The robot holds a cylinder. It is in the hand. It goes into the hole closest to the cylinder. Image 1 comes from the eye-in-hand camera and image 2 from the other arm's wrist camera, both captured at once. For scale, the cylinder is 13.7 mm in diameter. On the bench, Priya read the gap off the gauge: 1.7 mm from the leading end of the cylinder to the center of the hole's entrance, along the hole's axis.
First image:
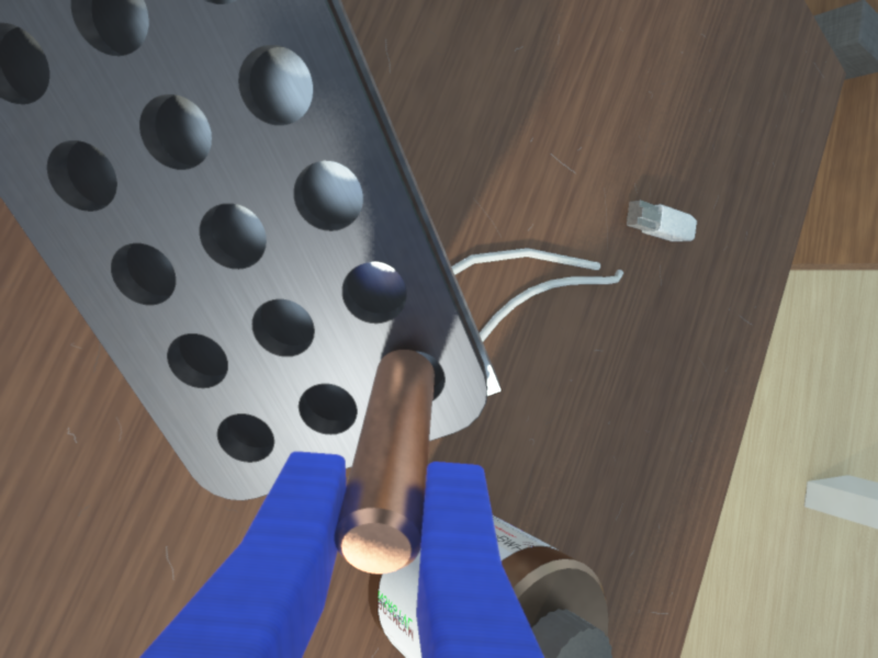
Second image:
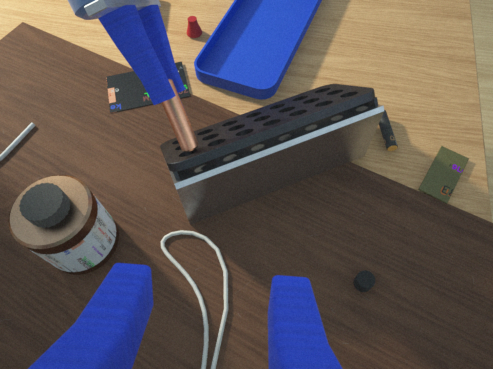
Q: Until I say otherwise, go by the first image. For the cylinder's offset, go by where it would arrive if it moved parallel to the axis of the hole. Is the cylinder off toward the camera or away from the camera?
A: toward the camera

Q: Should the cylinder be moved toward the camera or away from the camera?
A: away from the camera
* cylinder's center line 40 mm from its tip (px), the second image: x=170, y=99
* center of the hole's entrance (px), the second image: x=188, y=152

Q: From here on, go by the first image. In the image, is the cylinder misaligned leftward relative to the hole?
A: Yes

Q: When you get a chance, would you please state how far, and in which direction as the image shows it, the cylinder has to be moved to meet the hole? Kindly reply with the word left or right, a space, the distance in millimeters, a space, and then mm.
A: right 2 mm
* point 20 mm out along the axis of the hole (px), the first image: x=408, y=423
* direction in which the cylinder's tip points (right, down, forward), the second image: [0.33, 0.87, 0.36]
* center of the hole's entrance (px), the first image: x=414, y=379
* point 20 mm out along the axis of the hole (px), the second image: x=179, y=128
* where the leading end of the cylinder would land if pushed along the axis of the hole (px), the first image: x=406, y=368
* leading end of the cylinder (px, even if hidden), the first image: x=405, y=372

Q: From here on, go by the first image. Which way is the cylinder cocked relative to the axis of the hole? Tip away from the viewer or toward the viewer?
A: toward

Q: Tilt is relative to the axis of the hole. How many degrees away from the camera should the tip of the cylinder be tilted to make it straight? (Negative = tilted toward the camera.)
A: 3°
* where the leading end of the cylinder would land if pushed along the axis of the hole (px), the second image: x=191, y=151
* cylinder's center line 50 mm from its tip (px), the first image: x=379, y=530
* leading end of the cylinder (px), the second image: x=191, y=149
